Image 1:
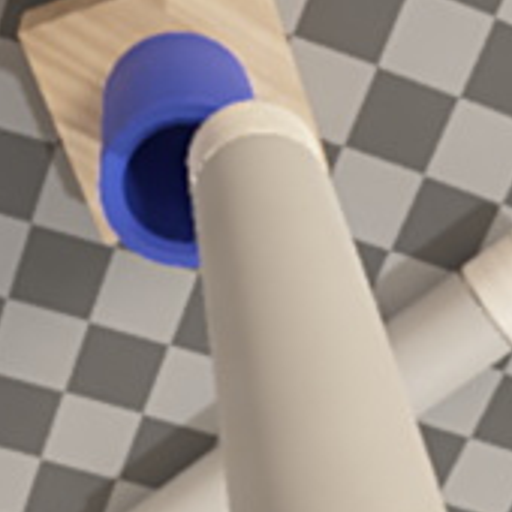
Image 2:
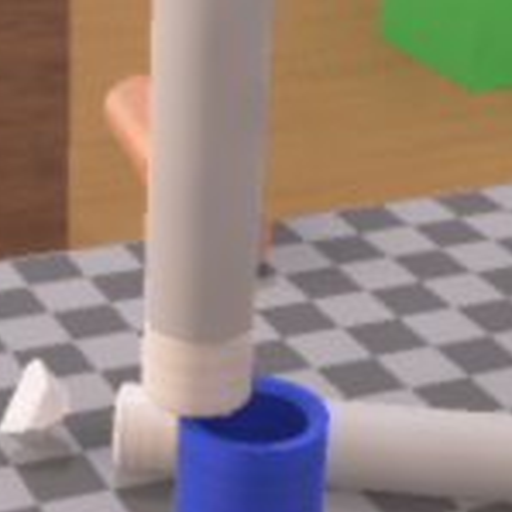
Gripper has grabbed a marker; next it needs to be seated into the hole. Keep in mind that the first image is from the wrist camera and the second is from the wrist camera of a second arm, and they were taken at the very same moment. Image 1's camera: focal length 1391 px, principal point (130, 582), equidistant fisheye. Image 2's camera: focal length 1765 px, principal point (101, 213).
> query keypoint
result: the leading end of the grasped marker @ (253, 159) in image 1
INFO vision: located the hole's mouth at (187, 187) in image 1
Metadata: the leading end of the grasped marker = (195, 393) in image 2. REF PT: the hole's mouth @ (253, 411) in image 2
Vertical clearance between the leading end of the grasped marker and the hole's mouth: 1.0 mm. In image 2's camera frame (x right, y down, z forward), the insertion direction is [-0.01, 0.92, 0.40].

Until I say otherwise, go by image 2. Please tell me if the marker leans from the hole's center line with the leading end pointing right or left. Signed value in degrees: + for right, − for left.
0
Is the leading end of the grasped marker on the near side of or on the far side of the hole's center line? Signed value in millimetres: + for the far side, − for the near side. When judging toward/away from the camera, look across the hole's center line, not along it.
3
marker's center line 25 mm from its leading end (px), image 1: (269, 228)
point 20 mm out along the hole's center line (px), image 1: (194, 242)
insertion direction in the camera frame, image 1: [0.00, -0.61, 0.80]
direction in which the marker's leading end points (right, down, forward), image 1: [0.00, -0.61, 0.80]
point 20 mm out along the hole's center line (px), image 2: (259, 303)
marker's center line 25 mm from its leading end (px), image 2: (201, 258)
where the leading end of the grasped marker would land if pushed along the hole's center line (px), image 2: (195, 399)
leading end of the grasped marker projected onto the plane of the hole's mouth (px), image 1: (252, 157)
